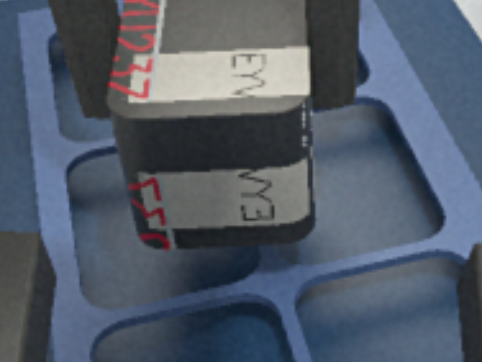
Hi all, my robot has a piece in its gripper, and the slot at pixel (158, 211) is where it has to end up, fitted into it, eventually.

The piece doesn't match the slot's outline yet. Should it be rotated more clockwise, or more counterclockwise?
It should be rotated more counterclockwise.
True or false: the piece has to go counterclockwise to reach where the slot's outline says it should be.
True.
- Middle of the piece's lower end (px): [228, 164]
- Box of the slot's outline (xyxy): [62, 124, 268, 317]
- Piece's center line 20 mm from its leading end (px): [220, 99]
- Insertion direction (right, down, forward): [0.05, 0.68, 0.73]
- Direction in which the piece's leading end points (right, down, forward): [0.04, 0.68, 0.73]
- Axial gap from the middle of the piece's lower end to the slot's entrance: 15 mm
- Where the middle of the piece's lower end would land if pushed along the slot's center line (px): [235, 208]
